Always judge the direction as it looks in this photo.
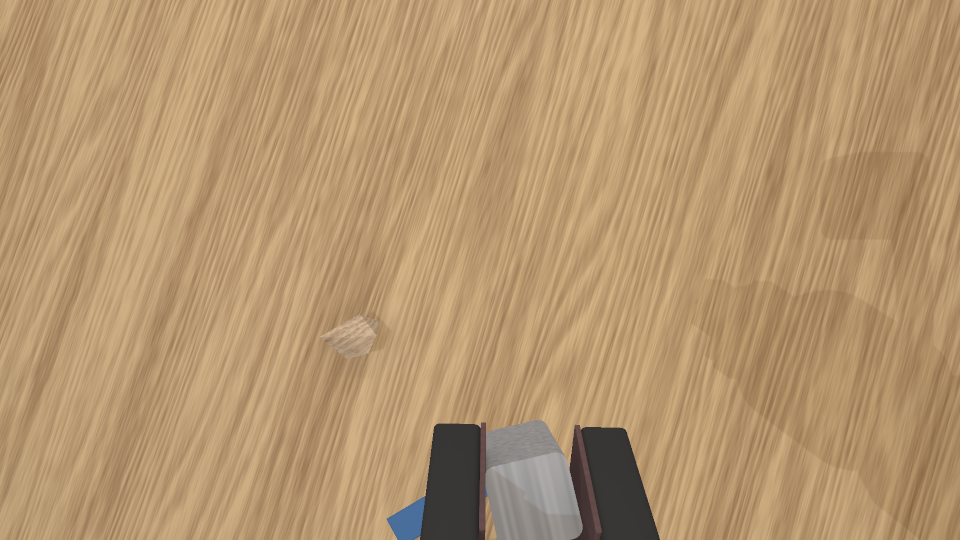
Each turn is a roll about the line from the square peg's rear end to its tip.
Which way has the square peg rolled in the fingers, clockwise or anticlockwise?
Anticlockwise
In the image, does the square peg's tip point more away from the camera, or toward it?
Away
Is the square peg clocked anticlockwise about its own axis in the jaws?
Yes
